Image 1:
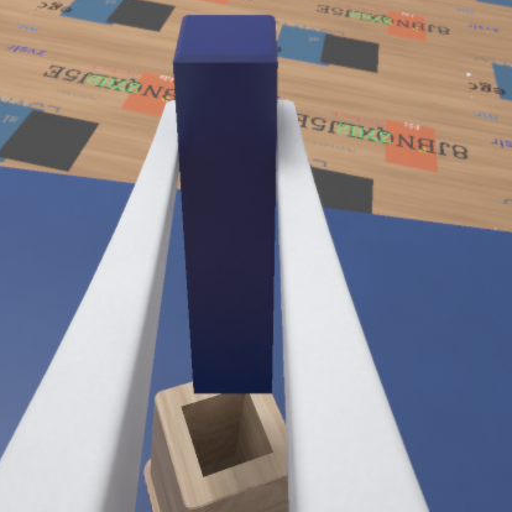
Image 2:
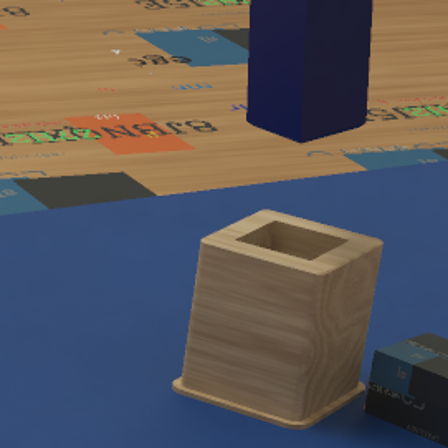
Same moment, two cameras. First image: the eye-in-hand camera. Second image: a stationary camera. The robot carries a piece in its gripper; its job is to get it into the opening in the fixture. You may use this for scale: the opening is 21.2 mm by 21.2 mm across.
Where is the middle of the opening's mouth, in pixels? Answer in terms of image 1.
(226, 428)

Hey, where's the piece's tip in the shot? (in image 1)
(233, 362)

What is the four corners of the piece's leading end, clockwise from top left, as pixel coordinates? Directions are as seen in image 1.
(203, 334), (266, 334), (267, 392), (198, 392)

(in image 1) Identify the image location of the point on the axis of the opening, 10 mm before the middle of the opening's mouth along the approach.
(229, 408)

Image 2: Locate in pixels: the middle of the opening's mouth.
(292, 240)

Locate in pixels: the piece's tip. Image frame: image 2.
(305, 126)

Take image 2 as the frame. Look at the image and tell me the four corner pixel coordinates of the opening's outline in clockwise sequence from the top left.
(234, 239), (275, 220), (350, 240), (310, 260)

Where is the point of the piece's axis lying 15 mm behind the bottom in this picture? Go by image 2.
(308, 67)

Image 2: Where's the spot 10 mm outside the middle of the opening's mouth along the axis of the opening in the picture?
(298, 202)

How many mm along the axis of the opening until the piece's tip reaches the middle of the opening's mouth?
29.1 mm

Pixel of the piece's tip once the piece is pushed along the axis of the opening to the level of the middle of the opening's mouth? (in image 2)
(287, 239)

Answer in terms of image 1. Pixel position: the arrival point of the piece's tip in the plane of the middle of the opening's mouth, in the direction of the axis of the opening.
(224, 425)

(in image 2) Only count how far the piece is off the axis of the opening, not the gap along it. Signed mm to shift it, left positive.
-1.2 mm

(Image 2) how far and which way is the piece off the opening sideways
1.2 mm left

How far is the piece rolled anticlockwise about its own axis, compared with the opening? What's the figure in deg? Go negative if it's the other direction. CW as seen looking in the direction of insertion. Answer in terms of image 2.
-22.2

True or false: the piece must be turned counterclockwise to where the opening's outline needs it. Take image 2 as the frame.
True

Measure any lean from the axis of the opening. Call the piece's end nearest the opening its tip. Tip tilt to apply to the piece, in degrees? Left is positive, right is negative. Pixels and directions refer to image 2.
+6.2°

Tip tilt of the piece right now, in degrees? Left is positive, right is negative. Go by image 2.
-6.2°

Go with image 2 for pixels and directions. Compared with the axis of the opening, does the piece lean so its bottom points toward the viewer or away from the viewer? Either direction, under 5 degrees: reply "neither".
neither

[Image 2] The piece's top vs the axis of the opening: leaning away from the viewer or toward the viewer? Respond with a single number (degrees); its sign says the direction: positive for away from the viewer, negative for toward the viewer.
-2.7
